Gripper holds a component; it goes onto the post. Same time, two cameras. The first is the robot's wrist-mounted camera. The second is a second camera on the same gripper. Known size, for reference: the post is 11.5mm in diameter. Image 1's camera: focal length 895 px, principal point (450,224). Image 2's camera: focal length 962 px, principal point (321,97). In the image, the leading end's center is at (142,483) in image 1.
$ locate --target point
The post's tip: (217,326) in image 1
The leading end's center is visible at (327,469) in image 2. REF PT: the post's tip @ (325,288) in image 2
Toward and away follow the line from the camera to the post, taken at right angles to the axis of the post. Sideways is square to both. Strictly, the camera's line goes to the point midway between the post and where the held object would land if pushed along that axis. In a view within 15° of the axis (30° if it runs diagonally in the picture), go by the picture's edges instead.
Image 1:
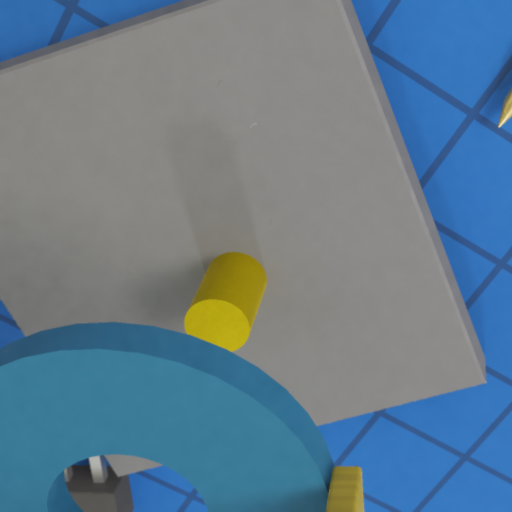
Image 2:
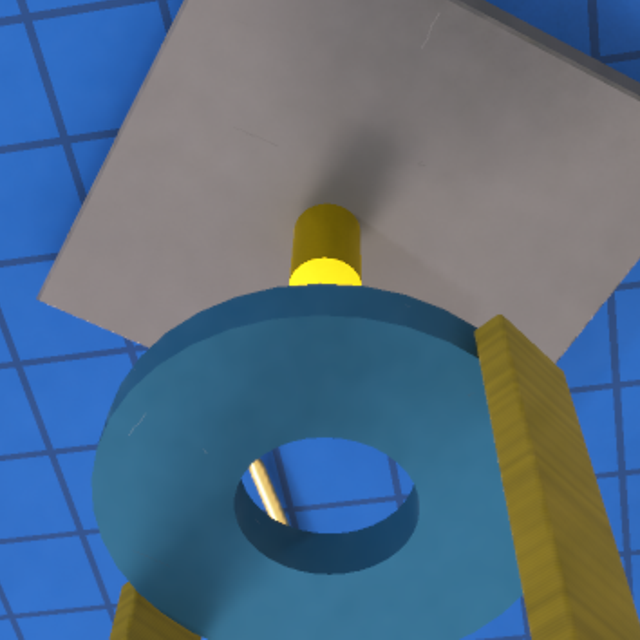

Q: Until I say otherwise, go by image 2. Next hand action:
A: It's lined up and straight, so slide it straight on.
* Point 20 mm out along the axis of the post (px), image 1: (187,399)
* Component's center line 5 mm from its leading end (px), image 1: (131,510)
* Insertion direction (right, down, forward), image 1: [0.00, -0.47, 0.88]
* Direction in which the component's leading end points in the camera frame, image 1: [0.00, -0.47, 0.88]
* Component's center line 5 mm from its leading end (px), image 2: (326,502)
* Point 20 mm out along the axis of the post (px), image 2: (322,373)
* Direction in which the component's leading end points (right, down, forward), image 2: [0.03, -0.41, 0.91]
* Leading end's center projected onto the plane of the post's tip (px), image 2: (332,284)
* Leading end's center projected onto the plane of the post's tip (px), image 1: (208,326)
